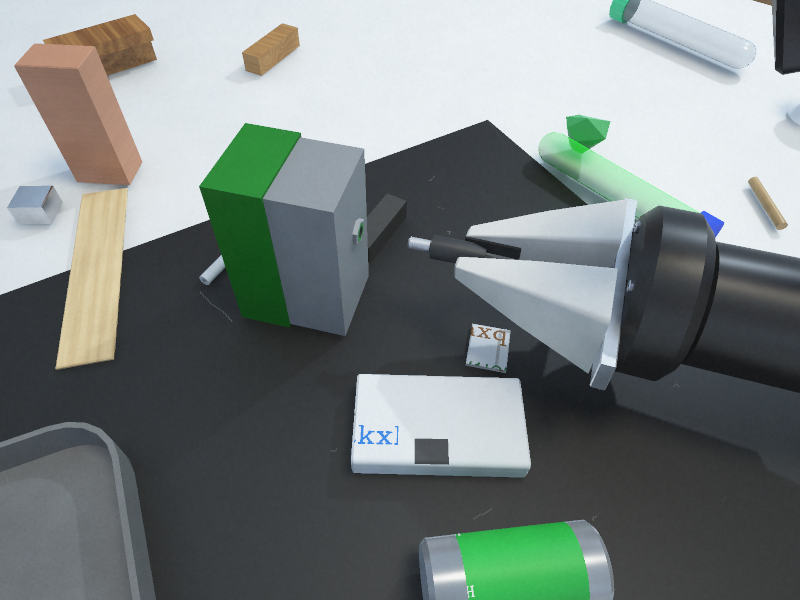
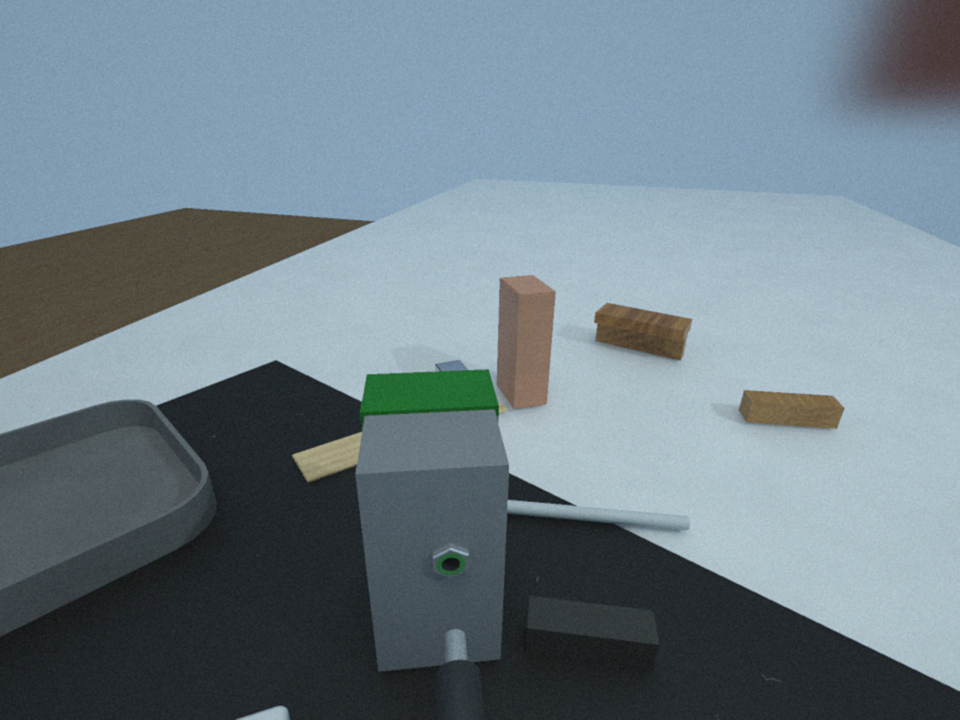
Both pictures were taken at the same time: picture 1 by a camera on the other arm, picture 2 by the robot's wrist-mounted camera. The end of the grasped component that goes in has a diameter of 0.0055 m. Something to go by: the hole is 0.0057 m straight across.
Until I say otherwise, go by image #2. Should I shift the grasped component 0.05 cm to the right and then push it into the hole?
Yes. It's already straight, so go ahead.
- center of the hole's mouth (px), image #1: [360, 232]
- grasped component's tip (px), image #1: [408, 242]
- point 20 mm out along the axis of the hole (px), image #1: [402, 240]
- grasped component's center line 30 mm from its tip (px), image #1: [473, 254]
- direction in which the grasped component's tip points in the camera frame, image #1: [-0.97, -0.20, 0.15]
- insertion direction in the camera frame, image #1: [-0.97, -0.21, 0.14]
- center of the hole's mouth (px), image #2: [450, 564]
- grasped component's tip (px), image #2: [454, 633]
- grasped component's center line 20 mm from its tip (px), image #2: [460, 712]
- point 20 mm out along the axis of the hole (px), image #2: [455, 623]
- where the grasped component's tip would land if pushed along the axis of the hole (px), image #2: [449, 564]
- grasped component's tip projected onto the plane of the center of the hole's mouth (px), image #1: [360, 232]

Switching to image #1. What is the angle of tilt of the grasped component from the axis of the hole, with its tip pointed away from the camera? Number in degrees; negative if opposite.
1
